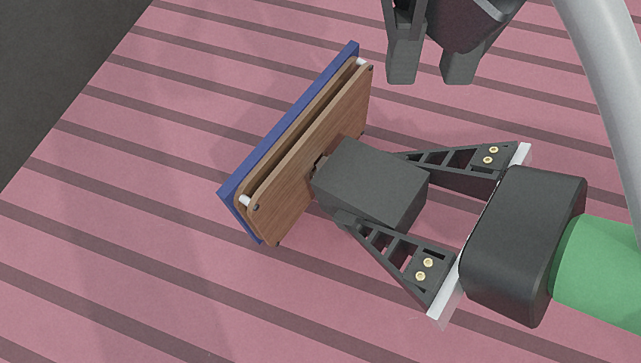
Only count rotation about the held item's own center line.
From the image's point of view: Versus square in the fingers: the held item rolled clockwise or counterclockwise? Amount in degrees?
0°
